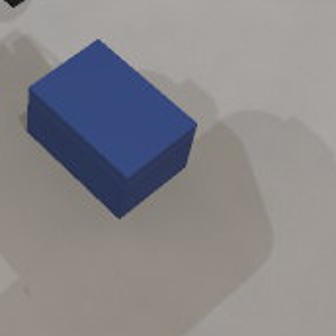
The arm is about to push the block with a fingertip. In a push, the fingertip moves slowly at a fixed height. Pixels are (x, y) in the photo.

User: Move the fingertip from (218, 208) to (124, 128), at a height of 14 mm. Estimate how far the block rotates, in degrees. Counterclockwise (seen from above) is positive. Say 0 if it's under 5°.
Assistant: 0
